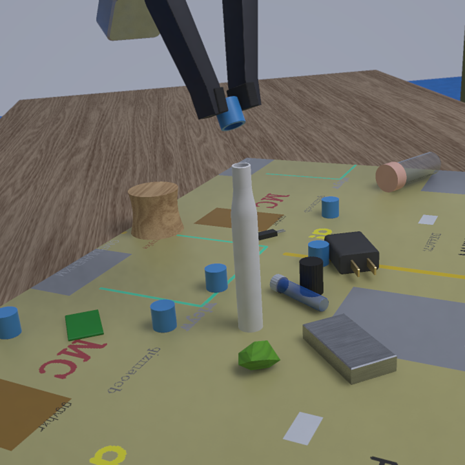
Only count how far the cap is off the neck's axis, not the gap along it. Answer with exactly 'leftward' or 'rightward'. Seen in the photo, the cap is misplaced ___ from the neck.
leftward
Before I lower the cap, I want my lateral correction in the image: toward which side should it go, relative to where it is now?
The right.
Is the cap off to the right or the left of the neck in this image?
The left
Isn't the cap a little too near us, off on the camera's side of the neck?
No
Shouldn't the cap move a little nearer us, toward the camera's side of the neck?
Yes
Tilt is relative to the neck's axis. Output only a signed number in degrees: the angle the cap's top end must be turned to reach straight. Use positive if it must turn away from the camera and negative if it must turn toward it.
-26
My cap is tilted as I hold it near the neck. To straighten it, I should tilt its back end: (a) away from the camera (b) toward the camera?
b
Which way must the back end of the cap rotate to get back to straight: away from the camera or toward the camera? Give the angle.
Toward the camera, 26°
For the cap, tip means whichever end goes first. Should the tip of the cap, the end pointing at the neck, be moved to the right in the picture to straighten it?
No
